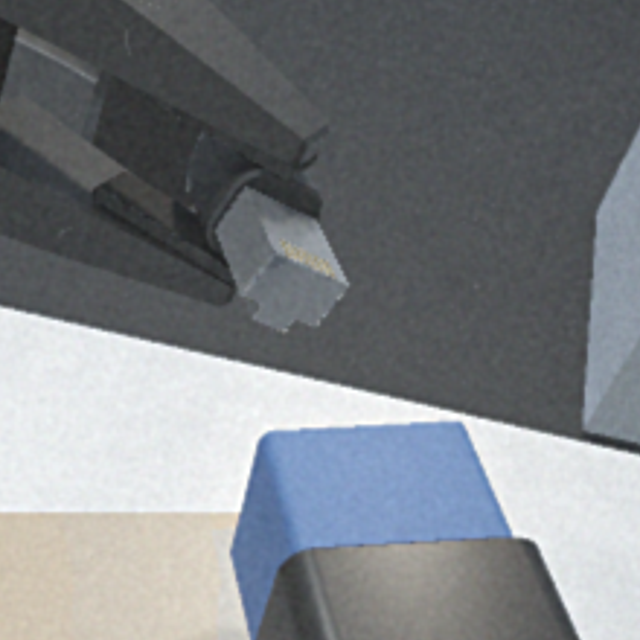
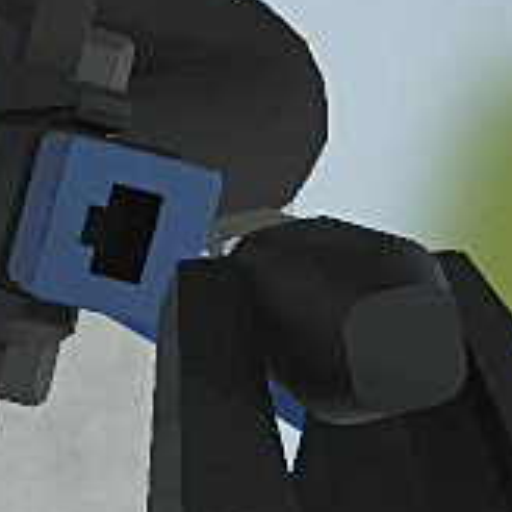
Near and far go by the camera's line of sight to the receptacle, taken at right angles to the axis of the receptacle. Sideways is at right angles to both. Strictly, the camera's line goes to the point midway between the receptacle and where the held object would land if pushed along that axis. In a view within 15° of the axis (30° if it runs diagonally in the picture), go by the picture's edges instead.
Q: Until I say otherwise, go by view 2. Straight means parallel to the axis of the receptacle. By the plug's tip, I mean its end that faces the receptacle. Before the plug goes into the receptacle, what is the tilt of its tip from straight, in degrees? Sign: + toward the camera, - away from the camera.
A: -3°
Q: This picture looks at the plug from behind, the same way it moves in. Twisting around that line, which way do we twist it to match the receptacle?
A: Clockwise.
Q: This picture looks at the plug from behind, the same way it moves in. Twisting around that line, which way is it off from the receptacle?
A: Counterclockwise.
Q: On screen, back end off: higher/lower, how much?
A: Lower, 2°
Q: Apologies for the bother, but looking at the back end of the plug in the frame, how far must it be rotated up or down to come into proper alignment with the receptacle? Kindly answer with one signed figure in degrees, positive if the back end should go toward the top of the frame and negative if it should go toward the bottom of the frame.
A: +2°
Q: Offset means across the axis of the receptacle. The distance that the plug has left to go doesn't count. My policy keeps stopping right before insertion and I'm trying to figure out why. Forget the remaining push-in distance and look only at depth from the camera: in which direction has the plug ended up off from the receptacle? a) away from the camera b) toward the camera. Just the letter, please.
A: a
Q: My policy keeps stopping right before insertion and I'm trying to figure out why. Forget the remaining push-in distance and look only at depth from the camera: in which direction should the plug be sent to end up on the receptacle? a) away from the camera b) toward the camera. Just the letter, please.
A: b
